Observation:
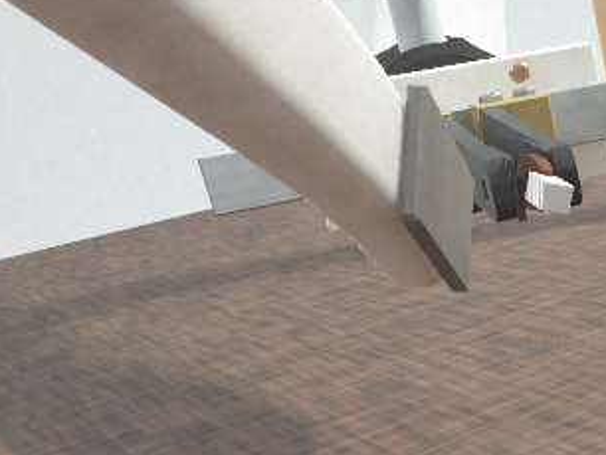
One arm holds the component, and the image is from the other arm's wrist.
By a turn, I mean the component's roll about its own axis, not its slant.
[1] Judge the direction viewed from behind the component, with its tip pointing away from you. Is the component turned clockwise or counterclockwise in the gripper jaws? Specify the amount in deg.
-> 22.5 deg counterclockwise
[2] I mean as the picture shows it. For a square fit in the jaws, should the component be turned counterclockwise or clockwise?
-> counterclockwise
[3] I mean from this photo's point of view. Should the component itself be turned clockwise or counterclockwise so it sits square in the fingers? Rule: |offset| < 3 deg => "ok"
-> counterclockwise
